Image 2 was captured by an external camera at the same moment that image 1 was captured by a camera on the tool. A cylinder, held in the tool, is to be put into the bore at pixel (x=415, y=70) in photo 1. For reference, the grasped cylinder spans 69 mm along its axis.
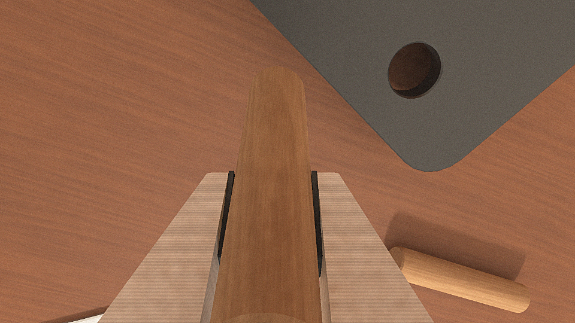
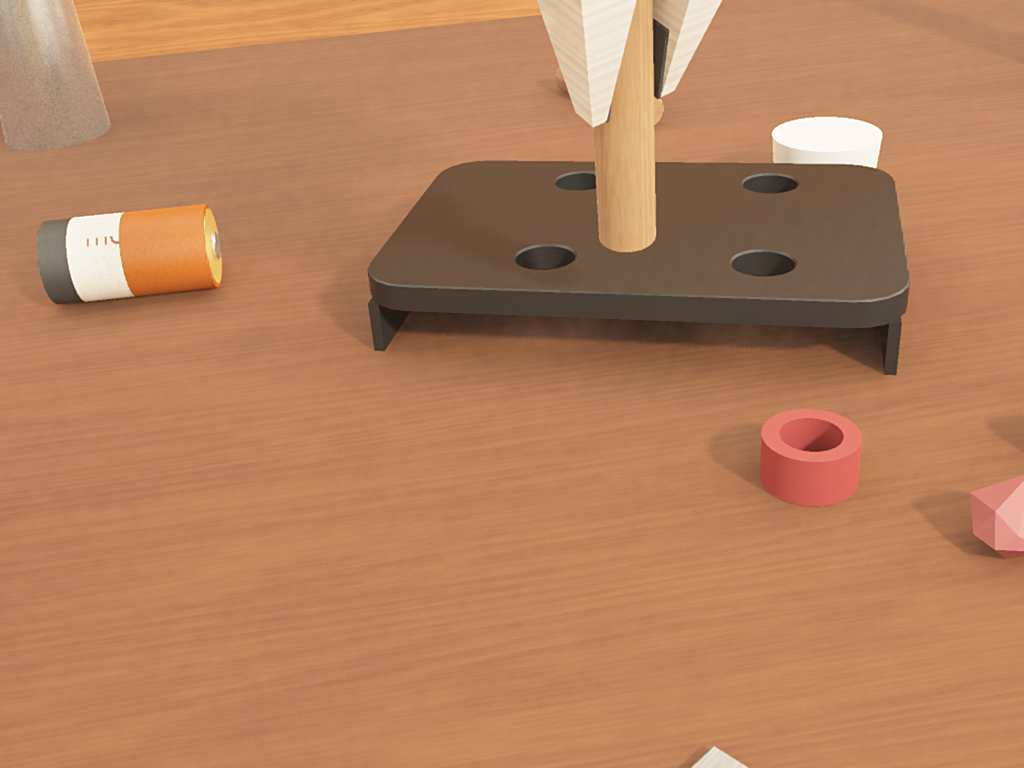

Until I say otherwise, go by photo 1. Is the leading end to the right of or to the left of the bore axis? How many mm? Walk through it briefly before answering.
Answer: Leading end at (277, 91), bore at (415, 70)
Gap along the axis ≈ 19.4 mm
Pushed straight in, it lands at (269, 72)
Its miss has a component of 146.3 px left
Scale that way ≈ 3.34 px/mm
Offset = 146.3 / 3.34 = 43.8 mm
Final answer: 43.8 mm left

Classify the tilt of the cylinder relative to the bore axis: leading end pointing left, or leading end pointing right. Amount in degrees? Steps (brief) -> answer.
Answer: Leading end at (277, 91)
50 mm back along its center line: (270, 234)
If it were straight, that would be at (317, 189)
The difference has a component of 45.3 px left
At about 6.82 px/mm, that's 45.3 / 6.82 = 6.6 mm
Its tail end leans asin(6.6 / 50) = 8° that way, so its leading end points right
Final answer: 8° right

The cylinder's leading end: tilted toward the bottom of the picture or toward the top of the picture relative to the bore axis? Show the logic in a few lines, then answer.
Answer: Leading end at (277, 91)
50 mm back along its center line: (270, 234)
If it were straight, that would be at (317, 189)
The difference has a component of 45.6 px toward the bottom of the picture
At about 5.86 px/mm, that's 45.6 / 5.86 = 7.8 mm
Its tail end leans asin(7.8 / 50) = 9° that way, so its leading end points toward the top of the picture
Final answer: Up
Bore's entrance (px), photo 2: (763, 262)
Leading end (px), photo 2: (627, 238)
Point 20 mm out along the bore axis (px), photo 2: (766, 190)
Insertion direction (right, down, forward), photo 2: [0.07, 0.87, 0.49]
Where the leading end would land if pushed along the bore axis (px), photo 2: (629, 311)

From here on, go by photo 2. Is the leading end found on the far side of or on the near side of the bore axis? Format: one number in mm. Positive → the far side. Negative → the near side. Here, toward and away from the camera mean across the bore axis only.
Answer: -28.3

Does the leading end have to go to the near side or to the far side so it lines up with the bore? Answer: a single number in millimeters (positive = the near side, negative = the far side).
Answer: -28.3
